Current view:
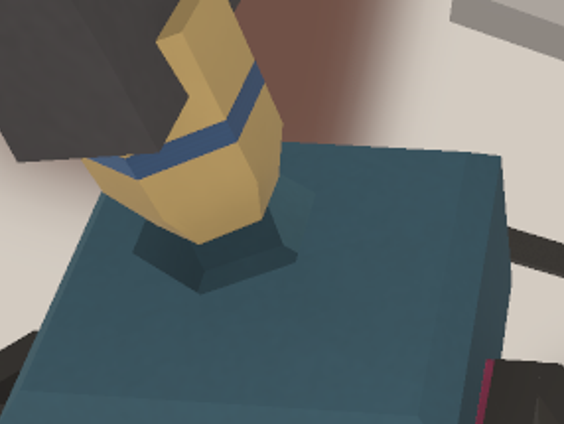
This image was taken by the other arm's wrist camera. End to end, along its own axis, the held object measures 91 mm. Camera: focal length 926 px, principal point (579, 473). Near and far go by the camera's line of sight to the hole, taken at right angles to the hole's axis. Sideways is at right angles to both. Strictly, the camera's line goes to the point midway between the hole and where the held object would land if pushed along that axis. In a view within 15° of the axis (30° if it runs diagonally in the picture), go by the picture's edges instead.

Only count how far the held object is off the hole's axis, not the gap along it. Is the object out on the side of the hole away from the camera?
No
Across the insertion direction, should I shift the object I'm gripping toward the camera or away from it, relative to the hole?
I should shift it away from the camera.
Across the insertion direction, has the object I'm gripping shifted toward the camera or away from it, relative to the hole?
It has shifted toward the camera.
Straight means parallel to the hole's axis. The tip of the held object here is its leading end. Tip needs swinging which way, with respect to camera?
Away from the camera.
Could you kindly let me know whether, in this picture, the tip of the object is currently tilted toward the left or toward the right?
The tip is tilted toward the right.
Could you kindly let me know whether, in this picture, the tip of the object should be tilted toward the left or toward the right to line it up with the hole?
The tip should be tilted toward the left.
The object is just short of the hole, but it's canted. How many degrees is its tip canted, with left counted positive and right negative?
-4°
